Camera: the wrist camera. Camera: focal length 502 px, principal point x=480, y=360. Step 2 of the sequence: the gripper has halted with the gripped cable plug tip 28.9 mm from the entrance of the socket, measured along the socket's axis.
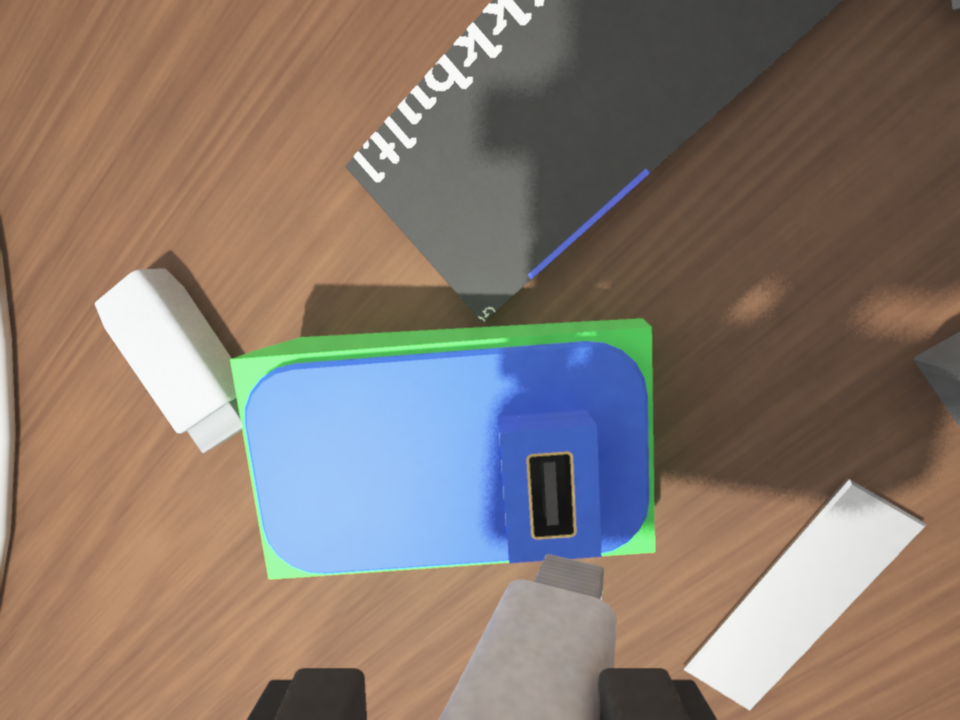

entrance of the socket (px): x=551, y=496
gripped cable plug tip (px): x=572, y=613
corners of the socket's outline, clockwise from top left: x=528, y=456, x=570, y=453, x=574, y=534, x=533, y=537
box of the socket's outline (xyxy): [528, 453, 574, 537]
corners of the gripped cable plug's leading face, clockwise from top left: x=545, y=552, x=604, y=565, x=598, y=673, x=543, y=656
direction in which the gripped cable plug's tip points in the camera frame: [0.38, -0.23, 0.90]
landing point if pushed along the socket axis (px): x=543, y=499
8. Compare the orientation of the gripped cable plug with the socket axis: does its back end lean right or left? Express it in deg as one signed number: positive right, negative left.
-22
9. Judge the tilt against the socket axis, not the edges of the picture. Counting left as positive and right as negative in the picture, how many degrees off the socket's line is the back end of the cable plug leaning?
22°
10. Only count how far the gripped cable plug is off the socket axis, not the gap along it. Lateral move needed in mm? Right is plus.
1.6 mm
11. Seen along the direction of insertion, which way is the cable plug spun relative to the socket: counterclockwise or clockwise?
It's spun clockwise.
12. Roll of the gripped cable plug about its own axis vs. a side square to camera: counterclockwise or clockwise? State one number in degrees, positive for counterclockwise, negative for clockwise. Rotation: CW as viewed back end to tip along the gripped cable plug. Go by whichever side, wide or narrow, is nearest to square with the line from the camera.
12
